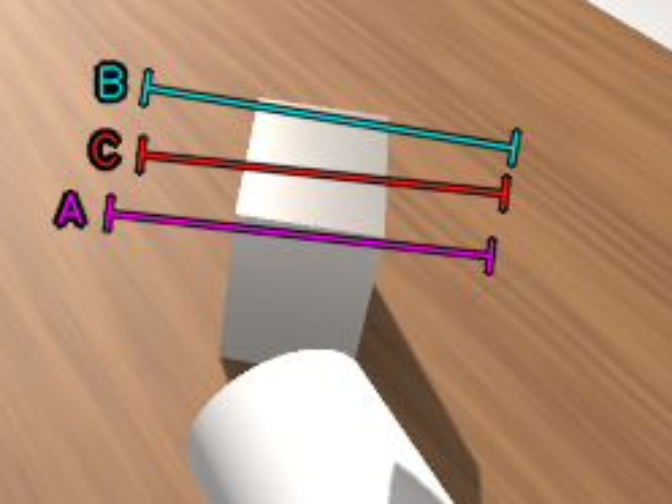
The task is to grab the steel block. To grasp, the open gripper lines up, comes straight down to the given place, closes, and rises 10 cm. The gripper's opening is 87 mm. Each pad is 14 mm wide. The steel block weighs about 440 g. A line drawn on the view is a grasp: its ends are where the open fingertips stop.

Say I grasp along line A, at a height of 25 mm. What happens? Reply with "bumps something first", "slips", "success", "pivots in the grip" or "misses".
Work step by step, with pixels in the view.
Open fingertips: (109, 213) and (490, 256)
Way in: clear.
The fingers overlap it by 19 mm from their tips.
Width at the pads: 30 mm
Once gripped, the pads press on it head-on.
Weight: about 440 g
Center of mass: (303, 236), 3 mm horizontally from the middle of where it's gripped
The pads can hold that.
Answer: success
